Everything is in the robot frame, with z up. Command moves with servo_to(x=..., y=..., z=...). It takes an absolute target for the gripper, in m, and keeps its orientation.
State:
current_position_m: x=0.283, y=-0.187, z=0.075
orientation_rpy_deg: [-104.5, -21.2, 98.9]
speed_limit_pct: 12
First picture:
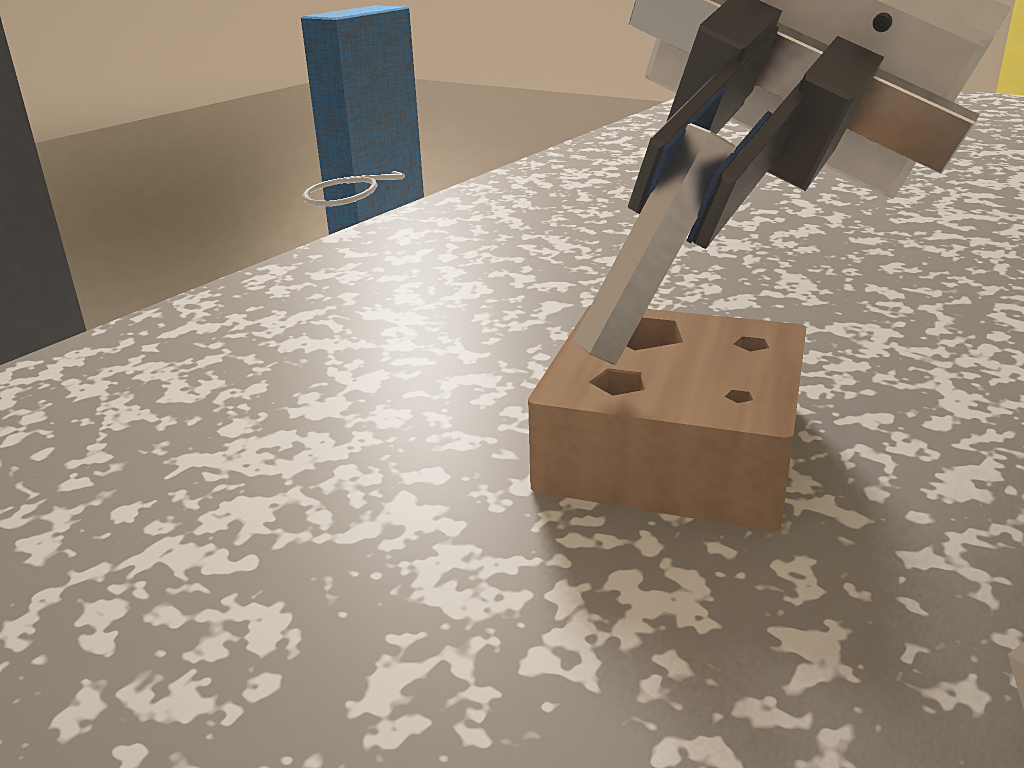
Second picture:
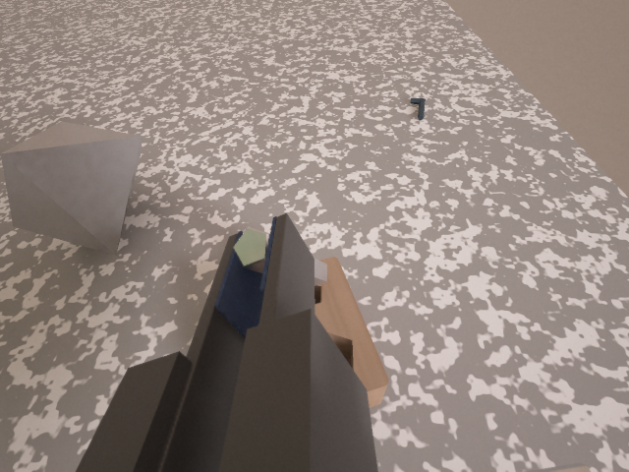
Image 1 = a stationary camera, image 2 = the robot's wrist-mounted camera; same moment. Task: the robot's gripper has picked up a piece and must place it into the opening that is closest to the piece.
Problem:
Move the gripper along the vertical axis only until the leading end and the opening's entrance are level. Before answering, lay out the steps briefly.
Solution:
Now at x=0.283, y=-0.187, z=0.075
Move by x=0.000, y=0.000, z=-0.009
x: 0.283 + 0.000 = 0.283
y: -0.187 + 0.000 = -0.187
z: 0.075 - 0.009 = 0.066
=> servo_to(x=0.283, y=-0.187, z=0.066)
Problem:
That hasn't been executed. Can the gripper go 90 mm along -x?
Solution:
servo_to(x=0.193, y=-0.187, z=0.075)
